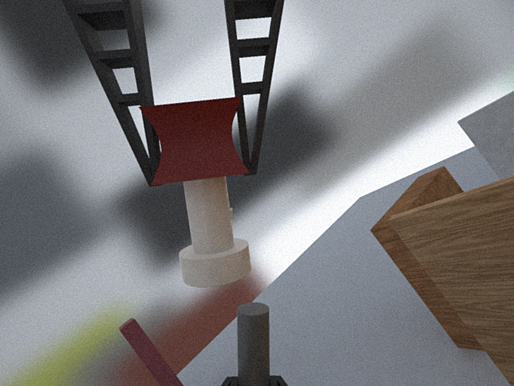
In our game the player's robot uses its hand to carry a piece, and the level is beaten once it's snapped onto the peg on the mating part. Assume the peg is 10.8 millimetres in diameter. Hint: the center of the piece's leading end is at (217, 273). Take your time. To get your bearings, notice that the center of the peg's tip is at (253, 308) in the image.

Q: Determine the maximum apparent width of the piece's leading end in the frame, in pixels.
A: 69

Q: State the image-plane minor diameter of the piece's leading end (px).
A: 24

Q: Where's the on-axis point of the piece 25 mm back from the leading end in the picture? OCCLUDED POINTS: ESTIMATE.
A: (207, 198)

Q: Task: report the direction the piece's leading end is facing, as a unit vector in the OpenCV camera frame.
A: [0.12, 0.99, 0.12]

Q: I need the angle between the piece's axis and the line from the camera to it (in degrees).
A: 70.2

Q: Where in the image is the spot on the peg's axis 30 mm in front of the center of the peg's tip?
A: (252, 219)

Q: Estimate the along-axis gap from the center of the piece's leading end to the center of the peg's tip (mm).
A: 12.3

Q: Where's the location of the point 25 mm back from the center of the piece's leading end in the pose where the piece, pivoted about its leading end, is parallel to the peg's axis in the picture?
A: (216, 197)

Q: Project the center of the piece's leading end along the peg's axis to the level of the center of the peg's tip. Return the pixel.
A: (218, 310)

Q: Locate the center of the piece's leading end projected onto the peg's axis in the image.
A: (252, 272)

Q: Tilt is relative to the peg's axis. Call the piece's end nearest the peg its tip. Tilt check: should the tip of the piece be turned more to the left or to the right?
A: left

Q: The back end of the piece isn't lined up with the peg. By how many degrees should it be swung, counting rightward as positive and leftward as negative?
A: +6.4°

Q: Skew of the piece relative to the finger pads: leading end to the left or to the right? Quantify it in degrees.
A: 0.6 degrees right

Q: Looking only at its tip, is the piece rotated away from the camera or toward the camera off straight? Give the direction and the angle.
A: Away from the camera, 3.7°

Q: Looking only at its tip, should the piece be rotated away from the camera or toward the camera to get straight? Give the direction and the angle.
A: Toward the camera, 3.7°

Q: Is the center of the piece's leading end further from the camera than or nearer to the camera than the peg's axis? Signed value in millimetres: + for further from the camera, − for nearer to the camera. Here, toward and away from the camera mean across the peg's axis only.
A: -0.2

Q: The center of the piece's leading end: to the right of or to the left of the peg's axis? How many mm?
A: 11.6 mm left

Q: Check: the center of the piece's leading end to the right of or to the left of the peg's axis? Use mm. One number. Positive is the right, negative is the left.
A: -11.6

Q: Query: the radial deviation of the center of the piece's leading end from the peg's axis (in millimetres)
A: 11.6
